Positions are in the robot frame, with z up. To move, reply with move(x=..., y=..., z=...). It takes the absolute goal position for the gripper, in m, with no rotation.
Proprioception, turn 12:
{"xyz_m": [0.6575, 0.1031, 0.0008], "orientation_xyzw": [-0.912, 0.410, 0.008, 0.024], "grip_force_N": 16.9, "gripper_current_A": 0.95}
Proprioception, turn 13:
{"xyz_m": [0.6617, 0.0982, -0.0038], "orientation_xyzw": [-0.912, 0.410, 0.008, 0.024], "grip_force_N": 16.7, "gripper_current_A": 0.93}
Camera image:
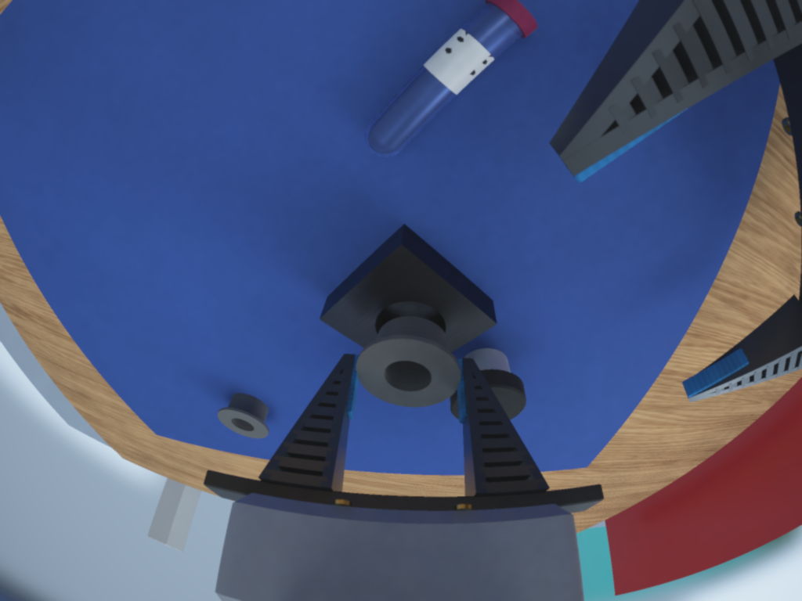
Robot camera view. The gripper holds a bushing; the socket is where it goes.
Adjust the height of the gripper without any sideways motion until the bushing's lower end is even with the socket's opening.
move(x=0.6617, y=0.0982, z=-0.0122)

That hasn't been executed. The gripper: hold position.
move(x=0.6617, y=0.0982, z=-0.0038)
